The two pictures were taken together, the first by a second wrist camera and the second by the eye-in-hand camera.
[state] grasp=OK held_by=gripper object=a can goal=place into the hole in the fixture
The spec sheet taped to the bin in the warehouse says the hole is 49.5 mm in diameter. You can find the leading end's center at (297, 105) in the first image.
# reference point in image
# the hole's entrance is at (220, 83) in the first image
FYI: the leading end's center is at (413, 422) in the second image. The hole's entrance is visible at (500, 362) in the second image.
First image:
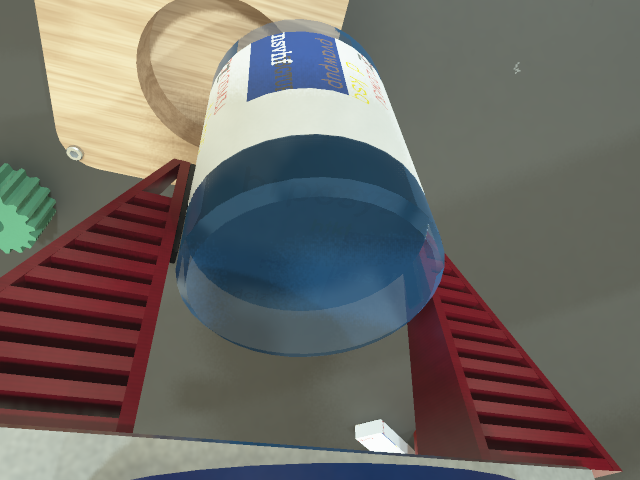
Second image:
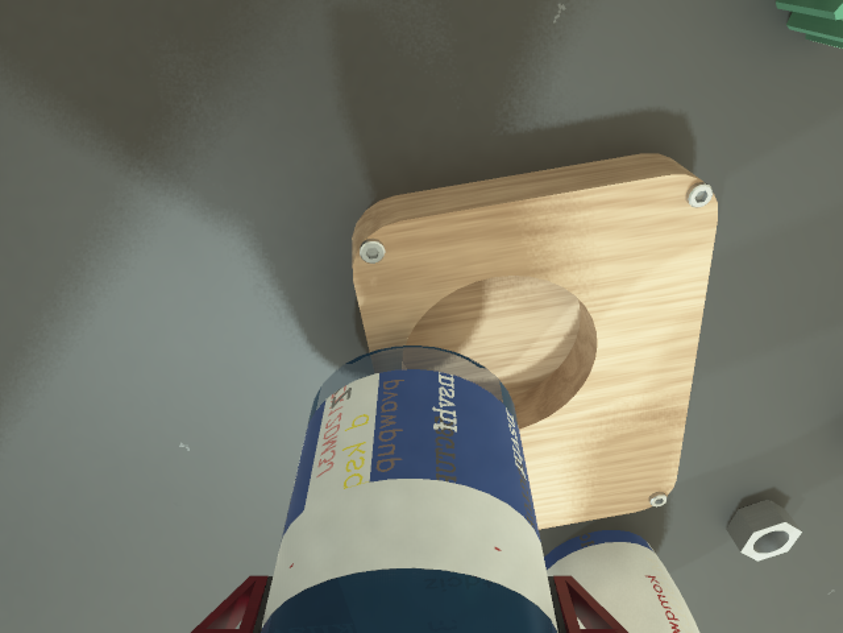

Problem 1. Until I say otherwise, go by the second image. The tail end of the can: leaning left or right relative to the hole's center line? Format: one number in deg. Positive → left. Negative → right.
6.0
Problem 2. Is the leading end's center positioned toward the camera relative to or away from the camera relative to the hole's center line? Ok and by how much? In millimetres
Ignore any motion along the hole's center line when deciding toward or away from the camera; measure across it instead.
away, 2.6 mm
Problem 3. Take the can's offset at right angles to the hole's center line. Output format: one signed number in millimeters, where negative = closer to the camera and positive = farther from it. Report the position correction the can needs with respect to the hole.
-2.6
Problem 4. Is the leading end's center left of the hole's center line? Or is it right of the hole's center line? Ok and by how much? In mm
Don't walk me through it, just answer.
left, 24.0 mm
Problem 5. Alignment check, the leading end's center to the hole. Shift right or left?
right
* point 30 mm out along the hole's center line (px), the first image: (198, 133)
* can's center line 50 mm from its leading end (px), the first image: (307, 224)
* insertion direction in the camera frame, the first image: [0.02, -0.68, 0.73]
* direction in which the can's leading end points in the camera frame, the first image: [-0.08, -0.71, 0.70]
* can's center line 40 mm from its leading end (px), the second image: (411, 576)
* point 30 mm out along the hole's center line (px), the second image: (531, 450)
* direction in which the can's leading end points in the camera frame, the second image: [0.00, -0.55, 0.83]
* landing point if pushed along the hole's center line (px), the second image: (409, 392)
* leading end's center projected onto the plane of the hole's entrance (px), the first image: (299, 88)
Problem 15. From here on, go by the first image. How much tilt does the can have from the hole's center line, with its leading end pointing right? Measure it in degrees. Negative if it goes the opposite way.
-6.1
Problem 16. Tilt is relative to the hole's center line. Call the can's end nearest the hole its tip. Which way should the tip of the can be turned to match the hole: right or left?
Right
